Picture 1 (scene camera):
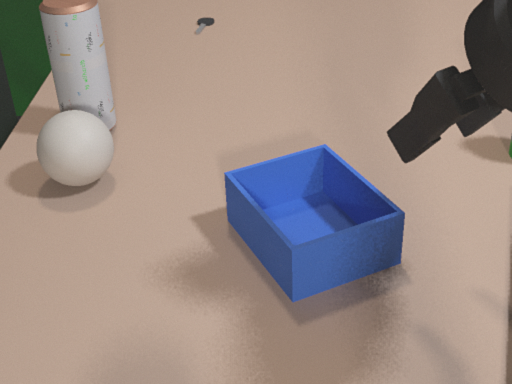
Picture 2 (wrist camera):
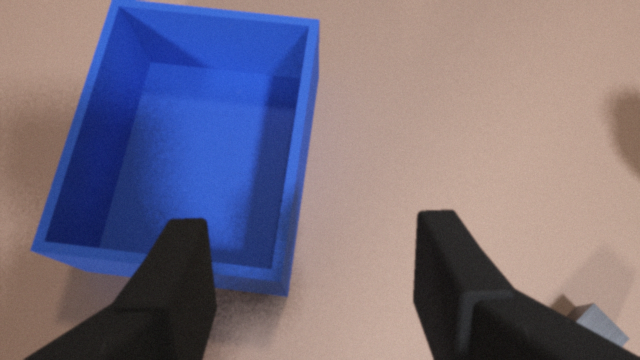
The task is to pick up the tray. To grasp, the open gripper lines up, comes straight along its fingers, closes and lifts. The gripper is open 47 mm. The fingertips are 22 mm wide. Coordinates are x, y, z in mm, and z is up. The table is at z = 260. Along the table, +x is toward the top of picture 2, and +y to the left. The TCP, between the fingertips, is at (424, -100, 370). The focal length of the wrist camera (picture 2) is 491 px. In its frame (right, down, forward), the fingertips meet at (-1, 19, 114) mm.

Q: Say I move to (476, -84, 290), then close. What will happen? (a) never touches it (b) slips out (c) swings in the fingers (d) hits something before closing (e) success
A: e

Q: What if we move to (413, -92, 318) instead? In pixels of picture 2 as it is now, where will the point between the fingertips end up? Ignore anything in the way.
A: (288, 327)

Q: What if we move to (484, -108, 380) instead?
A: (343, 21)

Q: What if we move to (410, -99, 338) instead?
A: (309, 331)

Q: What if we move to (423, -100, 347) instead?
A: (314, 280)

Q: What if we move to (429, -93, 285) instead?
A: (298, 289)

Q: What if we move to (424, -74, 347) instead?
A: (218, 276)
